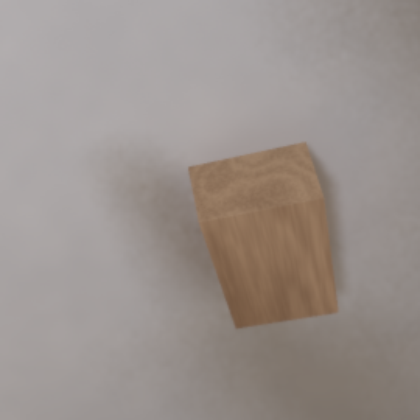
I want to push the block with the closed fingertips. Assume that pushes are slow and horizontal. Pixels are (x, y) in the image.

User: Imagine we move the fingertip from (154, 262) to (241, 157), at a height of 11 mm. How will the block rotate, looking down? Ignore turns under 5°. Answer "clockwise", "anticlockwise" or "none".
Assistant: clockwise
